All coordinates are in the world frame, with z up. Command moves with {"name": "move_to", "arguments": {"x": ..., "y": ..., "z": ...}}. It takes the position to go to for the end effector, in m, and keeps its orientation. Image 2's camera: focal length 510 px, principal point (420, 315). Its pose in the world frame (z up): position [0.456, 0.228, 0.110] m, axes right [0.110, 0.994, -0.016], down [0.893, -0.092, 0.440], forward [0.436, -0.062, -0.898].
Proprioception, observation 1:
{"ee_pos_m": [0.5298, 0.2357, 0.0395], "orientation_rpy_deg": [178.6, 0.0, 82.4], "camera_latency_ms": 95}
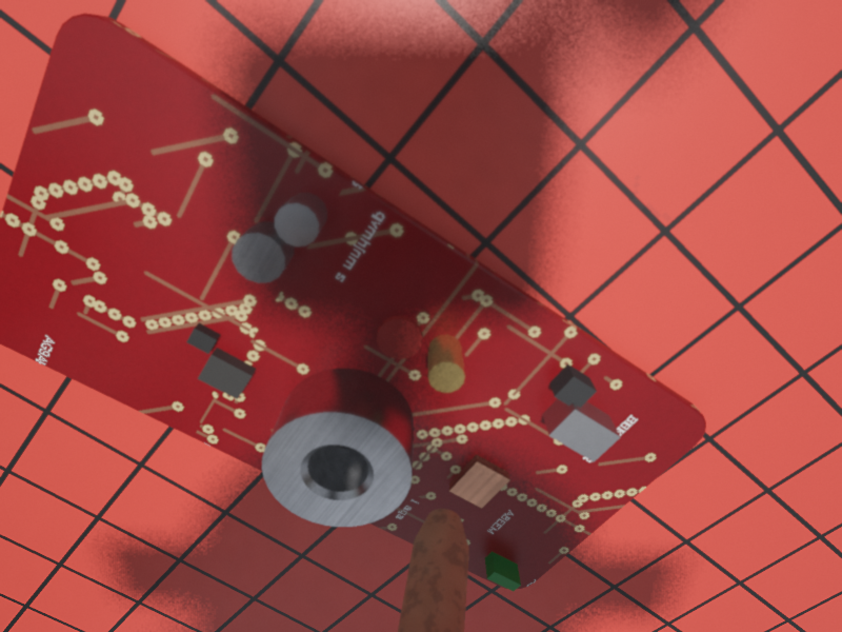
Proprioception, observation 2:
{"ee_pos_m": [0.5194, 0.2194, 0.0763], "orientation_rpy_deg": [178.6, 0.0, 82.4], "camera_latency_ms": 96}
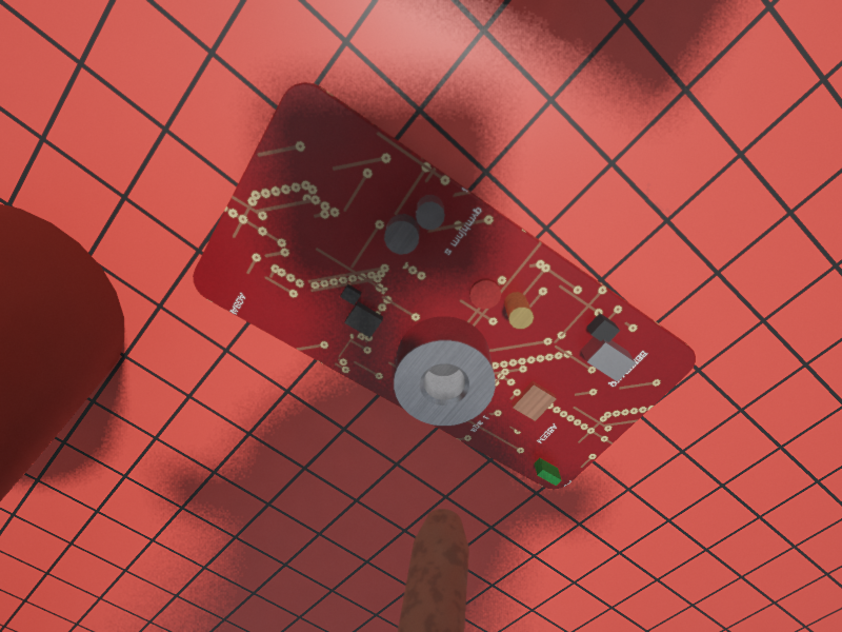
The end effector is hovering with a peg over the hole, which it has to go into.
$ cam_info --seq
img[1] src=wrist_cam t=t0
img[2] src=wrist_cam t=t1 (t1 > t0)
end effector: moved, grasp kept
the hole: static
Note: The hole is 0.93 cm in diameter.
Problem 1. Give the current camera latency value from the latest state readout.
96 ms

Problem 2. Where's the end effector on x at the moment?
0.5194 m

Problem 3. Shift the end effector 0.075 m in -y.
{"name": "move_to", "arguments": {"x": 0.5194, "y": 0.1444, "z": 0.0763}}
